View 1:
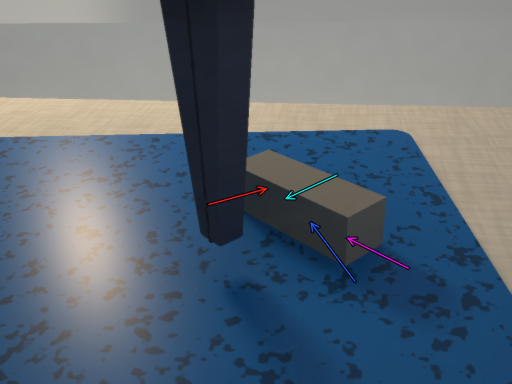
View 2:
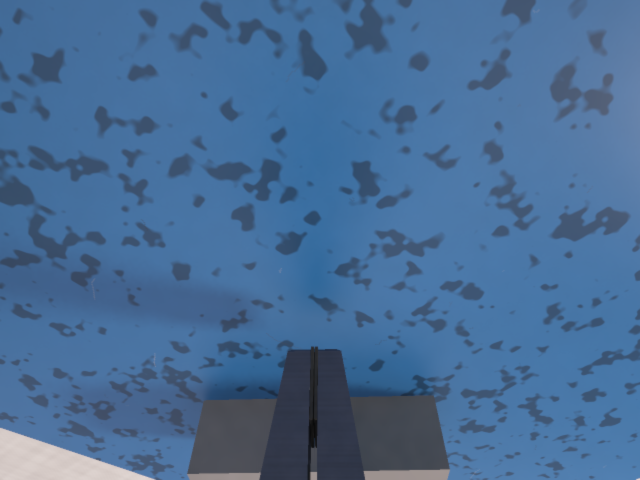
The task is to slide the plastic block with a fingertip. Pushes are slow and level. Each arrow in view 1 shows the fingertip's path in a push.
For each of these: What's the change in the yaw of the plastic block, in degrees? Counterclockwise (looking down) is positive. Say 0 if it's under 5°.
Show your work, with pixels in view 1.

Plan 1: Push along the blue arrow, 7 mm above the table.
Center of mass: (302, 201)
Path: (355, 281) to (311, 223)
The line of the push goes through the center of mass.
The fingertip meets that side 65° from head-on, so it slides along it, and the force ends up right of the center of mass.
That turns it counterclockwise.
Answer: 17
